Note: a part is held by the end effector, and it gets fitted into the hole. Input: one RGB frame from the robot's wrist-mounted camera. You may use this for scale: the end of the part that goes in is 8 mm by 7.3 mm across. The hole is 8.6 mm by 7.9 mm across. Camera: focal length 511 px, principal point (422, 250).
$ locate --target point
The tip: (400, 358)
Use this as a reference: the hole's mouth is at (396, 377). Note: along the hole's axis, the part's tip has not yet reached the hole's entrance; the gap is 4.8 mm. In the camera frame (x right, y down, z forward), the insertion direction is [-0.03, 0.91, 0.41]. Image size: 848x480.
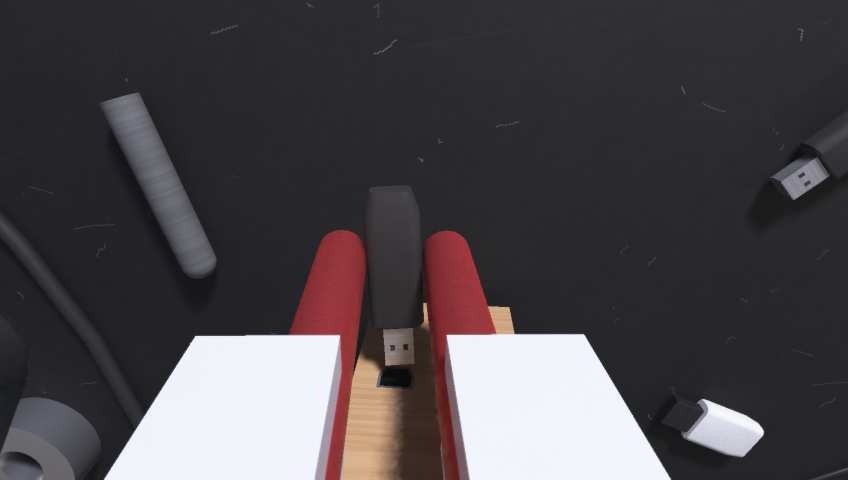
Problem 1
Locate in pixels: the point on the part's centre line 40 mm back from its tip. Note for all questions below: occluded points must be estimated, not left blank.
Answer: (392, 223)
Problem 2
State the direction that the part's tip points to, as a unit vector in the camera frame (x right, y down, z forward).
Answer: [0.04, 0.94, 0.34]
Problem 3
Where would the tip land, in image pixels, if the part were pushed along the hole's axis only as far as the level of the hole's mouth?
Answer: (399, 372)
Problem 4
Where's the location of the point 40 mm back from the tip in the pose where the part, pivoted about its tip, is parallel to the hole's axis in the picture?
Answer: (401, 227)
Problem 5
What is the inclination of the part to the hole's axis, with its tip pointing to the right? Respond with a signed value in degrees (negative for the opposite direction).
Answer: 3
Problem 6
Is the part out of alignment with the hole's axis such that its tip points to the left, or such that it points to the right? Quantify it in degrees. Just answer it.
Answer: right, 3°
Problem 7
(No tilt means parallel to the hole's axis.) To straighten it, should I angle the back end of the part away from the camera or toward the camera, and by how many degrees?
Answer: Toward the camera, 4 degrees
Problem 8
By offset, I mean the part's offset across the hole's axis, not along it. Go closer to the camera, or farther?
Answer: Closer.
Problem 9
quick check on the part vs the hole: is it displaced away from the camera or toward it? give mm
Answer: away from the camera, 2.3 mm
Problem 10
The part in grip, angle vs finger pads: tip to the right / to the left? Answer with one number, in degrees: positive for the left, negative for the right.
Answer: -3
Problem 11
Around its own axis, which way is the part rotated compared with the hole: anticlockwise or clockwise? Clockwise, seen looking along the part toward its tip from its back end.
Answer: anticlockwise
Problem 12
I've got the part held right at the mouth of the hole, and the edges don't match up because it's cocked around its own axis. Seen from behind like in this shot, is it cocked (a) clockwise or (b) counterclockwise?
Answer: b
